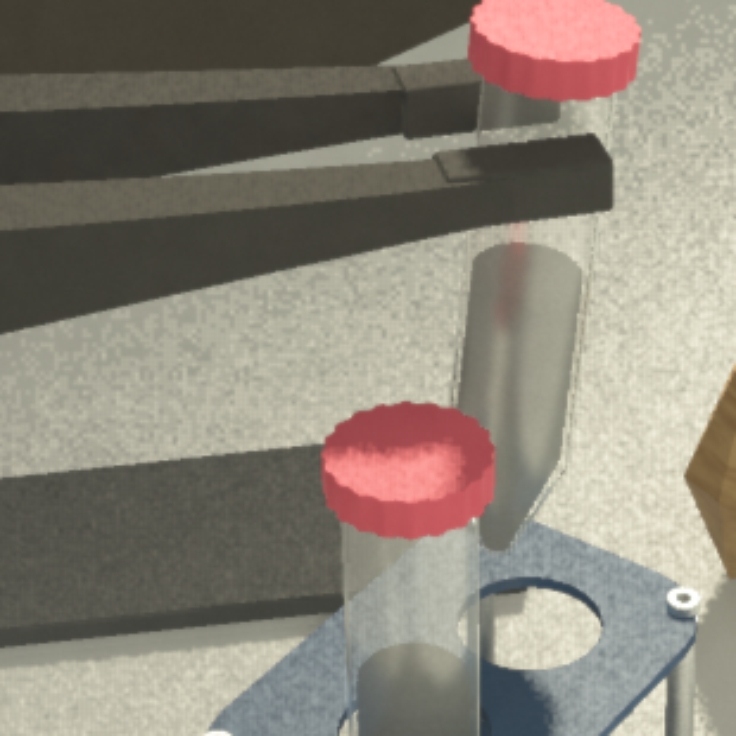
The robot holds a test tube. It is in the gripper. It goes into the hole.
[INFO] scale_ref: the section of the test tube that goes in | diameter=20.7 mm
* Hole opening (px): (529, 622)
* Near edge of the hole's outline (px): (530, 670)
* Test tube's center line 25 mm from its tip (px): (510, 420)
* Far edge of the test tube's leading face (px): (495, 537)
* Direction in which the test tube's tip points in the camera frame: [-0.09, 0.90, 0.42]
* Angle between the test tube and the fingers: 96°
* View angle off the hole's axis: 51°
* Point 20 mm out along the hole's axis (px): (529, 524)
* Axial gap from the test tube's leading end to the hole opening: 11.5 mm
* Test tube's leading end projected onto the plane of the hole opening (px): (495, 602)
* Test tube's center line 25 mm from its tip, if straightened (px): (495, 421)
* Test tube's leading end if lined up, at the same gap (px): (529, 566)
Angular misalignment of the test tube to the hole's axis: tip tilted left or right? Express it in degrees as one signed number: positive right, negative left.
-6
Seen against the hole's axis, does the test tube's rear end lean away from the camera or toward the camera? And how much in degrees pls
1° away
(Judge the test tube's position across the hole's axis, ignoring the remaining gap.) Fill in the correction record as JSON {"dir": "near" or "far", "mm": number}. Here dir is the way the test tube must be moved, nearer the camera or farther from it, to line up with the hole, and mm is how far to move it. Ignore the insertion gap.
{"dir": "near", "mm": 5.2}
